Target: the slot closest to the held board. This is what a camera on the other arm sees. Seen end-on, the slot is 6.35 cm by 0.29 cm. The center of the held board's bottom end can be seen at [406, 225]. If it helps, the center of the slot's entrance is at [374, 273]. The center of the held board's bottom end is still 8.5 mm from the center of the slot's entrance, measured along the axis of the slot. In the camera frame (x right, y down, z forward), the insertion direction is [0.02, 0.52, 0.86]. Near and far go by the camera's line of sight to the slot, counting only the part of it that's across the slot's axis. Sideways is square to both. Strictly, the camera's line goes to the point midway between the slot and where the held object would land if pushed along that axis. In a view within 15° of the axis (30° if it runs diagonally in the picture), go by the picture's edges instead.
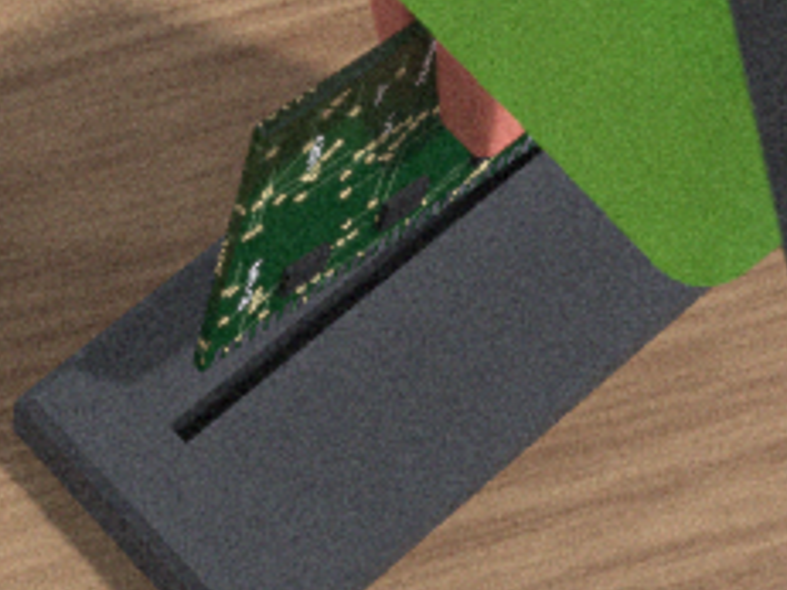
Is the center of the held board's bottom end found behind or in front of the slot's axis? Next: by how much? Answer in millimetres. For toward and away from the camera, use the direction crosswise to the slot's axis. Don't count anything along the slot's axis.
3.0 mm behind
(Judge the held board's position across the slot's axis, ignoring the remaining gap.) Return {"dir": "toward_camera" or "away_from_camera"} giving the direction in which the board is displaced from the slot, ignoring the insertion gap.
{"dir": "away_from_camera"}
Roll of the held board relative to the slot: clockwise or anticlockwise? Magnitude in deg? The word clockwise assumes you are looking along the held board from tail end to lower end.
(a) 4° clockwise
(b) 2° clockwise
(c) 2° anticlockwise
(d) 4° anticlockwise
a
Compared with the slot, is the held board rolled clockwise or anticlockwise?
clockwise
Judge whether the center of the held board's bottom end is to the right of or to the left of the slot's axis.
right
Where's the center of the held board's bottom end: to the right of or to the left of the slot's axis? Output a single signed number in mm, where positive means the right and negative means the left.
+1.4
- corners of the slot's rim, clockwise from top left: [168, 425], [549, 114], [567, 131], [185, 444]
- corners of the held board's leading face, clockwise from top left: [198, 358], [593, 89], [603, 99], [208, 369]
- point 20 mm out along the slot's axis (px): [404, 195]
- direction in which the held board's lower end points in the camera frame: [0.02, 0.52, 0.86]
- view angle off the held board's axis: 29°
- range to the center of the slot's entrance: 30.2 cm
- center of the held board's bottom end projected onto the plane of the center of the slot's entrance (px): [393, 257]
